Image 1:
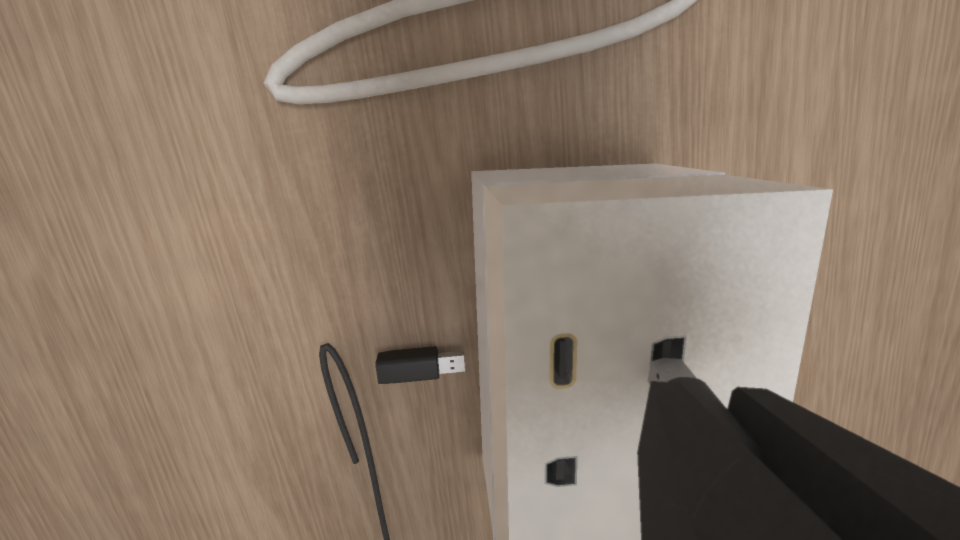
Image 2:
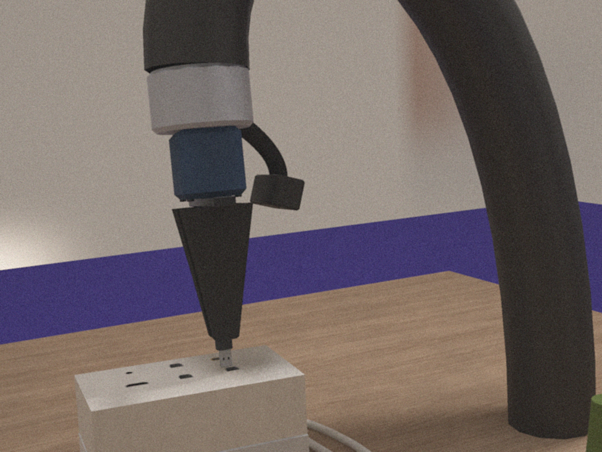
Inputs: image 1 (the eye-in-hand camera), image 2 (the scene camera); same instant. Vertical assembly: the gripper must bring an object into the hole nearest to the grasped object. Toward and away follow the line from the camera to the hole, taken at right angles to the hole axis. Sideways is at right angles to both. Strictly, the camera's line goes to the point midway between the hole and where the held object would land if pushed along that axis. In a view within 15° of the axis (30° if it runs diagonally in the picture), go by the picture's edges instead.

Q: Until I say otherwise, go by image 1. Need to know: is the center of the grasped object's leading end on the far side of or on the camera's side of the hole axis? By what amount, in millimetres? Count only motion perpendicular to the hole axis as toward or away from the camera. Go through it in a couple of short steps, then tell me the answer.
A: Image 1: leading end at [663, 371], hole at [667, 353]
Image 2: leading end at [225, 365], hole at [232, 368]
Let g be the gap along the axis, d the offset away from image 1's camera, and s the offset to the right in image 1
s ≈ -4.0 mm
In image 1 it looks 2.4 mm out along the axis: 0.62 g + 0.79 d + 0.02 s = 2.4
In image 2 it looks 2.3 mm out along the axis: 0.95 g - 0.27 d - 0.16 s = 2.3
Solving: g = 2.2 mm, d = 1.4 mm
Answer: Far side, 1.4 mm

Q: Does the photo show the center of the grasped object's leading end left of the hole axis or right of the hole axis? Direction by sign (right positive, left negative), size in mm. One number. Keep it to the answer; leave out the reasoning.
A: -4.0

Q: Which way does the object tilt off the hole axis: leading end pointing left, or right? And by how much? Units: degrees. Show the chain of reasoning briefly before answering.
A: Leading end at [663, 371]
10 mm back along its center line: [678, 393]
If it were straight, that would be at [683, 393]
The difference has a component of 3.9 px left
At about 4.35 px/mm, that's 3.9 / 4.35 = 0.9 mm
Its back end leans asin(0.9 / 10) = 5° that way, so its leading end points right
Answer: Right, 5 degrees
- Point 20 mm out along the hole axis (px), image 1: [713, 397]
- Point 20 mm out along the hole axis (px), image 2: [230, 341]
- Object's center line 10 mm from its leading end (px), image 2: [224, 351]
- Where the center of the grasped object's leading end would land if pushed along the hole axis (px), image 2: [226, 368]
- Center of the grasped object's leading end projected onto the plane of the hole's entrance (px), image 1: [659, 367]

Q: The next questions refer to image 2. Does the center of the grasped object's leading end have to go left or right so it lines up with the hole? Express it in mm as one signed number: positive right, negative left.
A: 4.1

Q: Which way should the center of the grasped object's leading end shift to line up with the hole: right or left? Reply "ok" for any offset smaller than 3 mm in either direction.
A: Right

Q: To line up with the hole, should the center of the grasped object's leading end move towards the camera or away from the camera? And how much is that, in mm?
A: Towards, 0.8 mm

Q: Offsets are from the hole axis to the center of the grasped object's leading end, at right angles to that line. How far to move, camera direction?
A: 0.8 mm toward the camera.
